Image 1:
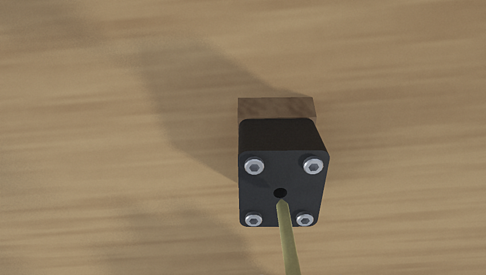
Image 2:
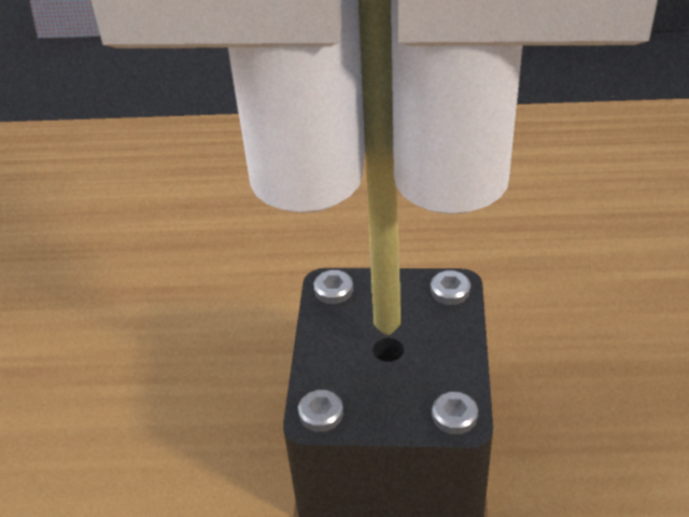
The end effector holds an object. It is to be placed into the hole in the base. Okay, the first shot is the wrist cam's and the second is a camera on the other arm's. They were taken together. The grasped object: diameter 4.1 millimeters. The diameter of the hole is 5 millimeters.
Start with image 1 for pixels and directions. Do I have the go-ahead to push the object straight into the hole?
Yes. It's lined up and straight, so slide it straight in.
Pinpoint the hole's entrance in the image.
[280, 193]
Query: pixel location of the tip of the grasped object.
[281, 200]
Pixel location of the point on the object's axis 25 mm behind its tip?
[292, 267]
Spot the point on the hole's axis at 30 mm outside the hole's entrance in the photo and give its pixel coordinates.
[293, 271]
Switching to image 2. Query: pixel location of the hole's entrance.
[388, 349]
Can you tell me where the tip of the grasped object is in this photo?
[387, 332]
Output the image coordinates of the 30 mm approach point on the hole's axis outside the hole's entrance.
[383, 202]
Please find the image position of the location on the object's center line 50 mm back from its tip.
[376, 39]
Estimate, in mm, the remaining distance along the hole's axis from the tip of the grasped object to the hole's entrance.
3.9 mm
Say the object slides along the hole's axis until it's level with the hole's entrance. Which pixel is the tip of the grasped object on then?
[388, 348]
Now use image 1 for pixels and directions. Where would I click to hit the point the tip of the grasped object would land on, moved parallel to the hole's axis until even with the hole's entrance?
[280, 192]
